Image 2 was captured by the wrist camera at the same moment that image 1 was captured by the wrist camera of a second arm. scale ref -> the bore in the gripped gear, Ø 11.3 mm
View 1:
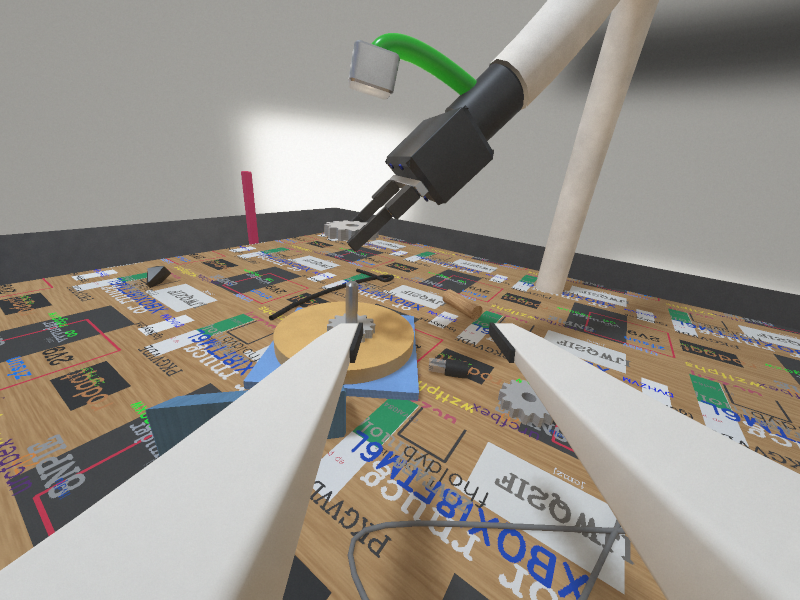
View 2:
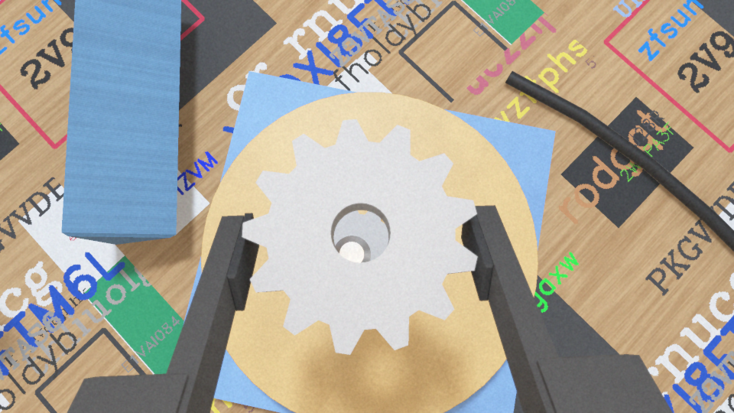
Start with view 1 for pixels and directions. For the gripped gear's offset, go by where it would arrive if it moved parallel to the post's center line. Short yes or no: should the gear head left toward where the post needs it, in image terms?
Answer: No
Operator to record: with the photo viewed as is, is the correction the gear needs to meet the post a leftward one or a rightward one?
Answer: Rightward
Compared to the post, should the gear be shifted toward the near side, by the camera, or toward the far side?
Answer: Toward the near side, 3.1 mm.
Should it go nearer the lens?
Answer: Yes
